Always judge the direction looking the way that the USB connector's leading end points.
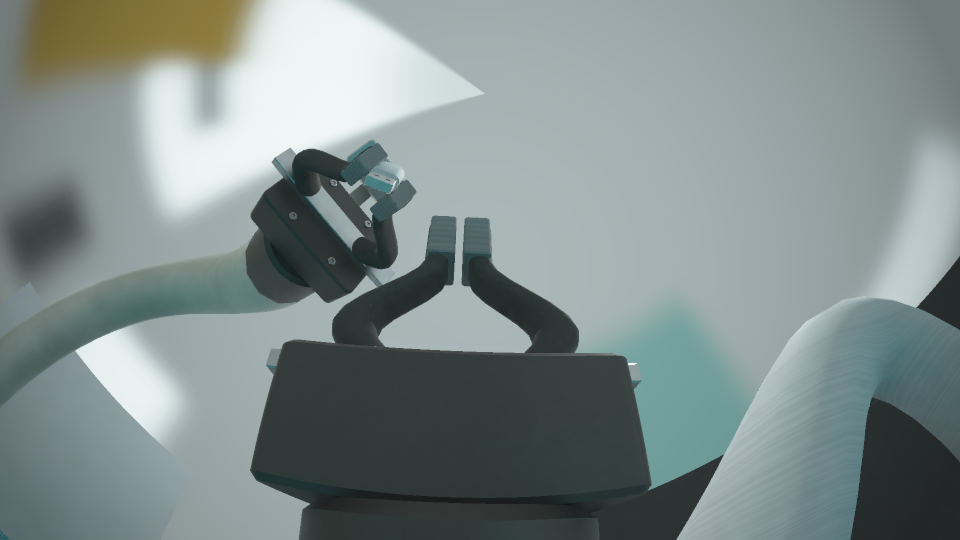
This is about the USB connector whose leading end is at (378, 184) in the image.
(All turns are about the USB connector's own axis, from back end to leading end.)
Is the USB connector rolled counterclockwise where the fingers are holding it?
no
